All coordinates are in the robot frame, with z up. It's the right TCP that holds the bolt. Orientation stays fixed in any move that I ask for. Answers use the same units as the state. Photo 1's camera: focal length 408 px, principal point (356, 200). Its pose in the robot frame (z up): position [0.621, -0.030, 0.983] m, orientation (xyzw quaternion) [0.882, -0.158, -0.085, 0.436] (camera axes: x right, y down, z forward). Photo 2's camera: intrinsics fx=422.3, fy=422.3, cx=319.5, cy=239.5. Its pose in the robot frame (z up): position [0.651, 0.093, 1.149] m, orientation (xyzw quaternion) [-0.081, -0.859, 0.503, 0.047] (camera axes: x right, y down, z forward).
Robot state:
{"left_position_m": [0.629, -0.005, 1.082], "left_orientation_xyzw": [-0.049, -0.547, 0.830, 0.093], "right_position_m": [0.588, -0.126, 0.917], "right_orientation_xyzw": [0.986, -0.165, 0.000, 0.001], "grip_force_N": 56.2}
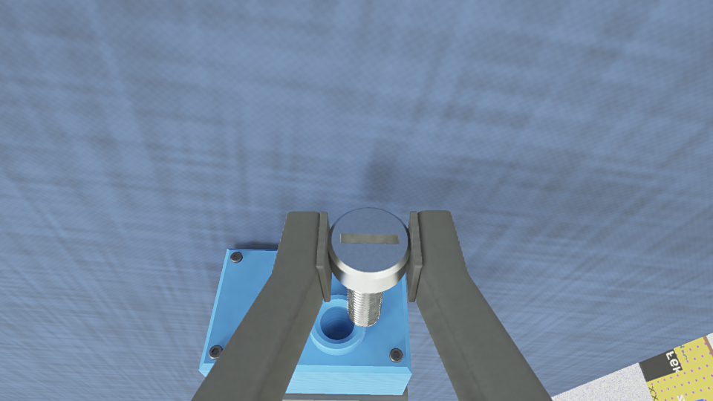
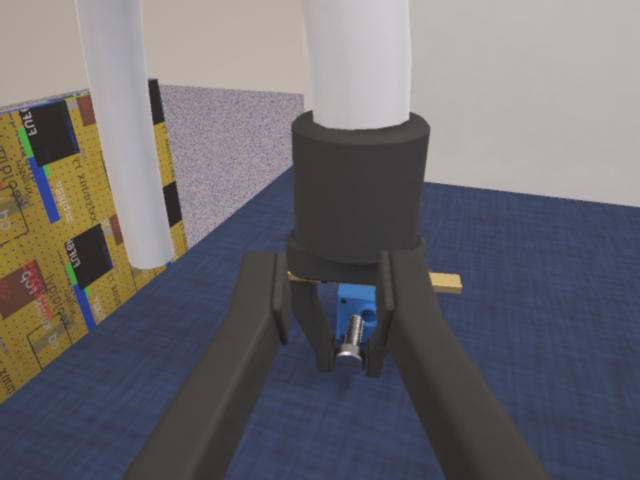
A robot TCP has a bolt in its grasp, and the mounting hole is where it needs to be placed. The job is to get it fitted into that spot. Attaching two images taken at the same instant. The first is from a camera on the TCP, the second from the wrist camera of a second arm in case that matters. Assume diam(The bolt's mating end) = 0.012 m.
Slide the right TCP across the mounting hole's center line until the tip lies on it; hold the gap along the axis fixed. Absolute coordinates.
[0.579, -0.122, 0.920]
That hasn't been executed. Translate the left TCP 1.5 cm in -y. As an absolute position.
[0.629, -0.020, 1.082]
